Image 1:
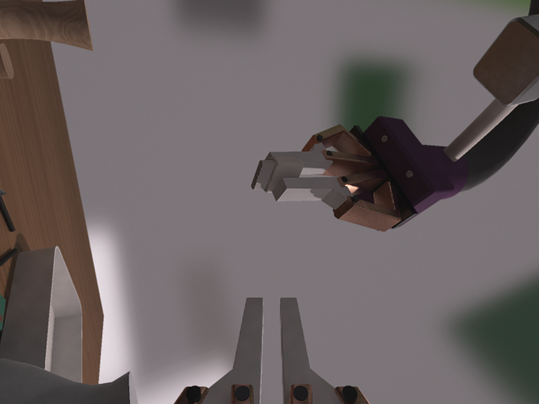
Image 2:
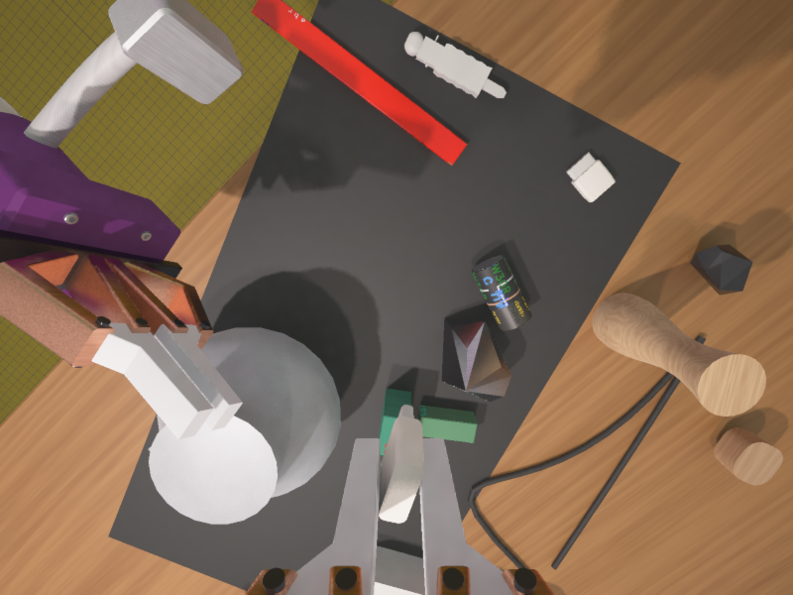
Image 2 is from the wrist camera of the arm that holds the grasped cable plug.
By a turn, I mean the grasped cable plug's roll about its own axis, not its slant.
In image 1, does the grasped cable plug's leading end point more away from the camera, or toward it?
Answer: Toward
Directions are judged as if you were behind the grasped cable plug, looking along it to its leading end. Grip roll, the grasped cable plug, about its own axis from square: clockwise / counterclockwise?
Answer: Clockwise
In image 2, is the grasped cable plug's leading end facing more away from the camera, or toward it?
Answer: Away
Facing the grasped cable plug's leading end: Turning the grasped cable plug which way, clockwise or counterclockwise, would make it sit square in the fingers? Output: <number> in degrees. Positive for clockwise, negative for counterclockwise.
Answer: 15.4
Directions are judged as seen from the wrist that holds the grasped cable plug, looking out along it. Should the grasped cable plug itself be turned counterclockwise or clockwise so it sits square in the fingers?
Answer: Counterclockwise
